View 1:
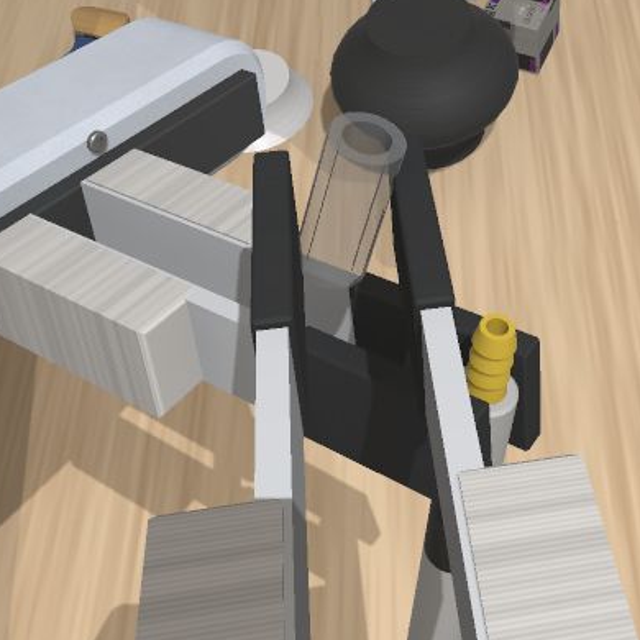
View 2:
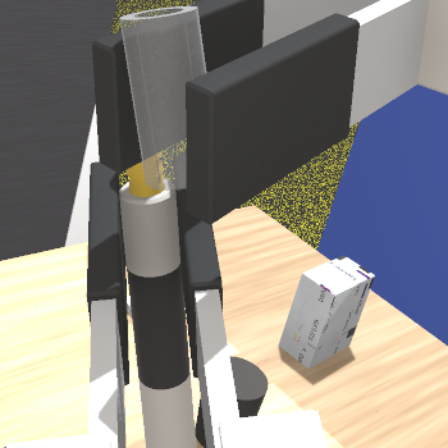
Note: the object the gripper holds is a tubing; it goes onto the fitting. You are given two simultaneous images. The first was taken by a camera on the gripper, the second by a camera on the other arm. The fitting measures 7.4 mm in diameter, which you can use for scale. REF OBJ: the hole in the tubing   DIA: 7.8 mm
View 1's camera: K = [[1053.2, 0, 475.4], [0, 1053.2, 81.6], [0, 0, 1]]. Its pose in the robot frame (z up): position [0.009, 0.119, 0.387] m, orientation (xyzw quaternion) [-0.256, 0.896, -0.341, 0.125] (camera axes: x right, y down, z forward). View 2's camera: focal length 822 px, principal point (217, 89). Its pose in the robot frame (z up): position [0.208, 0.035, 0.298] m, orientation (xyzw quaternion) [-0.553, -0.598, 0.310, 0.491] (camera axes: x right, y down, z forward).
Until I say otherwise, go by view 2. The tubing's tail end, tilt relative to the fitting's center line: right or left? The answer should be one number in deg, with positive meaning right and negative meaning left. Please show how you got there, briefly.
Leading end at (183, 177)
20 mm back along its center line: (165, 58)
If it were straight, that would be at (174, 61)
The difference has a component of 8.0 px left
At about 6.4 px/mm, that's 8.0 / 6.4 = 1.2 mm
Its tail end leans asin(1.2 / 20) = 3° that way, so its leading end points right
Final answer: -3

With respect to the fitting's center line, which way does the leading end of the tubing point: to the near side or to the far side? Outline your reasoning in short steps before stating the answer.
If it were straight, the tubing would be seen about 64° from end-on
It's seen about 72° from end-on
Its tail end leans 72 - 64 = 8° to the far side, so its leading end points to the near side
Final answer: Near side

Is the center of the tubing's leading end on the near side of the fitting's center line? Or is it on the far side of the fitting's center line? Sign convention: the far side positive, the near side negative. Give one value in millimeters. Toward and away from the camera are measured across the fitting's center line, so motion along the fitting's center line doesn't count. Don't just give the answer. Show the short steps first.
View 2: leading end at (183, 177), fitting at (140, 122)
View 1: leading end at (330, 262), fitting at (497, 326)
Let g be the gap along the axis, d the offset away from view 2's camera, and s the offset to the right in view 2
s ≈ 6.7 mm
In view 2 it looks -9.7 mm out along the axis: 0.93 g + 0.38 d - 0.01 s = -9.7
In view 1 it looks -29.2 mm across the axis (right is positive): 0.92 d - 0.39 s = -29.2
Solving: g = 1.5 mm, d = -28.9 mm
Final answer: -28.9
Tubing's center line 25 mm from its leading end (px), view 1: (364, 149)
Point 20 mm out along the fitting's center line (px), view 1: (516, 233)
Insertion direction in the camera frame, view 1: [-0.13, 0.83, 0.55]
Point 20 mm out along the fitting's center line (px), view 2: (131, 23)
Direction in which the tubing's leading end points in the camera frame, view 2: [0.13, 0.97, 0.21]
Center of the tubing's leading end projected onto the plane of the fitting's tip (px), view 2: (183, 184)
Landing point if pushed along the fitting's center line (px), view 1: (329, 268)
